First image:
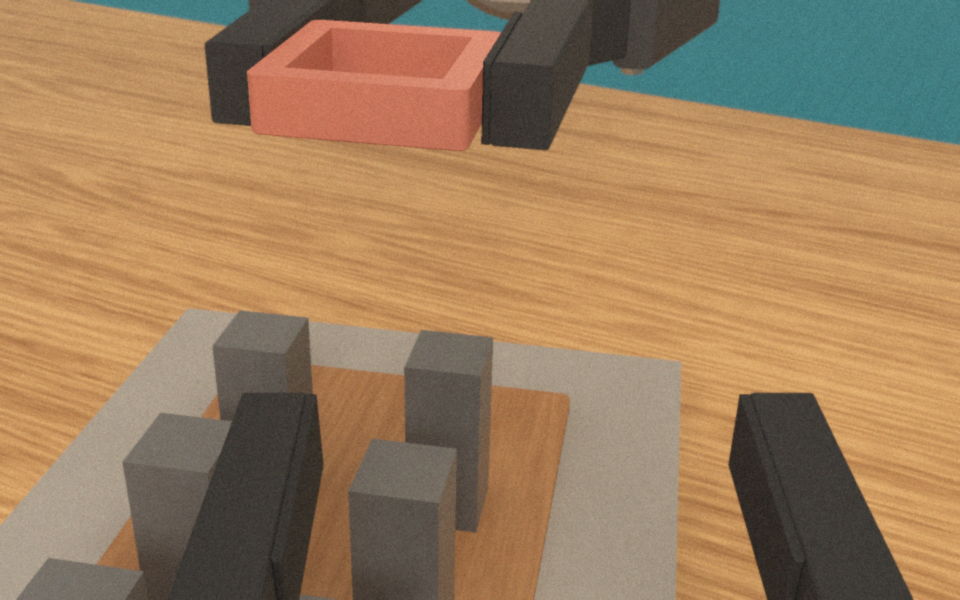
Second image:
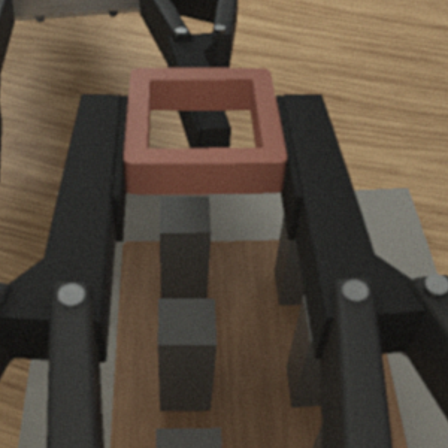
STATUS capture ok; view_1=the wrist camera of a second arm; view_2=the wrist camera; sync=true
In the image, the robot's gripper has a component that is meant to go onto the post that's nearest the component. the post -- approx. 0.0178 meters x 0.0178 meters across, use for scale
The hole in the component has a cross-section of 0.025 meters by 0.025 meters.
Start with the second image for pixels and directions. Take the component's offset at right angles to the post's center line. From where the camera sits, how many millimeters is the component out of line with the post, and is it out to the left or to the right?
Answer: 2.5 mm, to the right
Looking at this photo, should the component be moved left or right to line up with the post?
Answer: It should be moved left.
